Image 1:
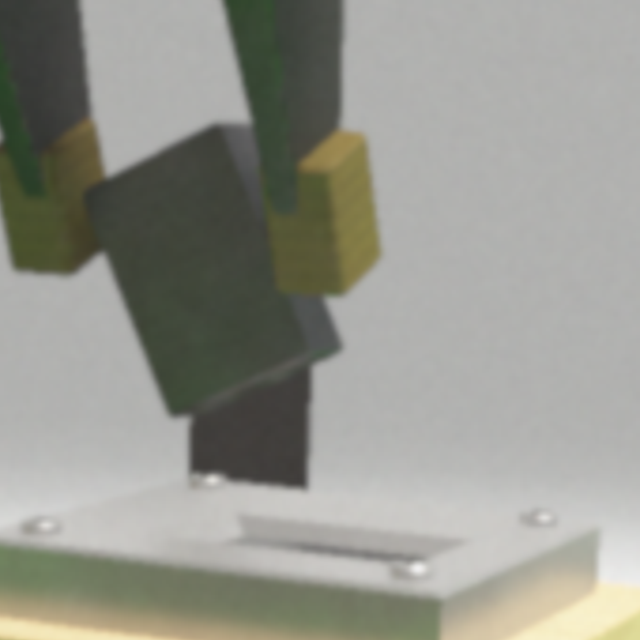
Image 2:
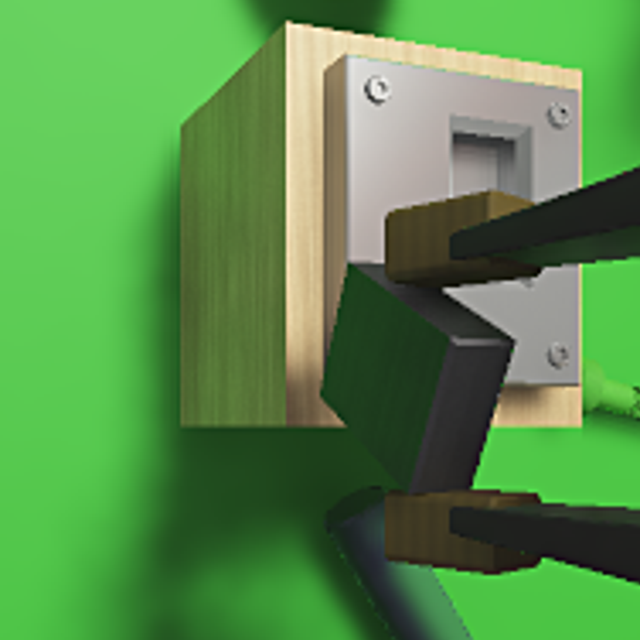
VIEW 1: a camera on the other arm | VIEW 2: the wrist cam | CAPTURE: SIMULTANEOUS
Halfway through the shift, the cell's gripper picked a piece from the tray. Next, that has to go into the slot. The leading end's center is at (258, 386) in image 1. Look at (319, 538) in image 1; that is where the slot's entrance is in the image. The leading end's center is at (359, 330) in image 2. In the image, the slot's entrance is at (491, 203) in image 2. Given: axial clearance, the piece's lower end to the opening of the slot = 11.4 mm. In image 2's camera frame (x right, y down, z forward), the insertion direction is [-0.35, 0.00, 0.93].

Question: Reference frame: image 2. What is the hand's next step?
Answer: Tilt the piece's rear end 25 degrees up in the image and 9 degrees farther from the camera, pivoting on its leading end. Move the piece 13.3 mm up in the image and 37.2 mm farther from the camera. Then slide it straight in.
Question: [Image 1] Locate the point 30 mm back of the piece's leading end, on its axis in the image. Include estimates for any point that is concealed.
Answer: (167, 158)
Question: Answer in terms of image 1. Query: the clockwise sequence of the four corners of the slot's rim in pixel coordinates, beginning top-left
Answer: (187, 535), (243, 517), (449, 541), (401, 560)
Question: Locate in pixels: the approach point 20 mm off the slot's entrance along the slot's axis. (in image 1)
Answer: (326, 350)
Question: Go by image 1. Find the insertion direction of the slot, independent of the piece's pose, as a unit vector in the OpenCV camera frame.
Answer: [-0.05, 0.99, 0.14]
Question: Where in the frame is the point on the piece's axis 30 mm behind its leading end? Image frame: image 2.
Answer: (462, 420)
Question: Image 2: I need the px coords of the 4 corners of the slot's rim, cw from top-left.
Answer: (459, 127), (522, 136), (522, 278), (459, 273)
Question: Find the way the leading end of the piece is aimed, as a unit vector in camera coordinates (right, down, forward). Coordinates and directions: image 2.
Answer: [-0.31, -0.45, 0.84]
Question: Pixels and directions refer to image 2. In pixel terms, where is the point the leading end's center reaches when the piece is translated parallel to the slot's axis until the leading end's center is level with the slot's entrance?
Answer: (325, 336)
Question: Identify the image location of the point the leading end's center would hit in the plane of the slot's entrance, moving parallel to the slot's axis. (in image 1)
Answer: (255, 479)
